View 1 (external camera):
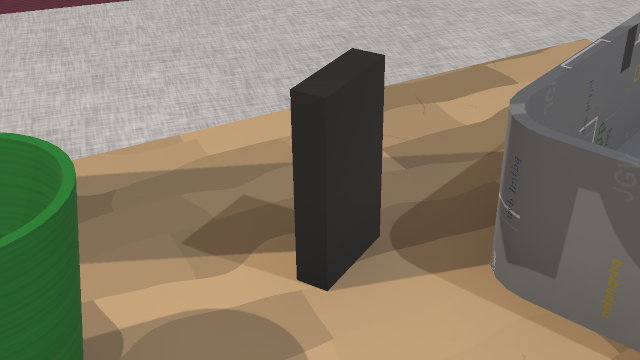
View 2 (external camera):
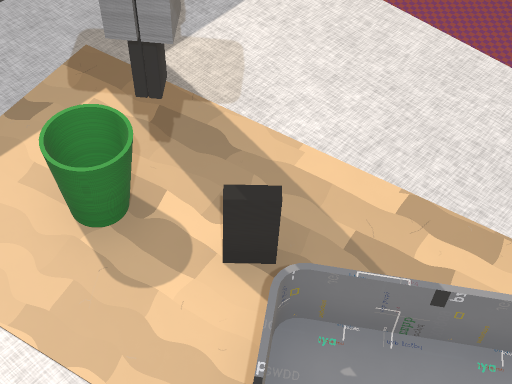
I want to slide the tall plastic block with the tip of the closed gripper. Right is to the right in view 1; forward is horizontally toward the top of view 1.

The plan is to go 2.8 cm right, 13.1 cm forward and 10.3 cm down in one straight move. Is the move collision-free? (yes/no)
yes
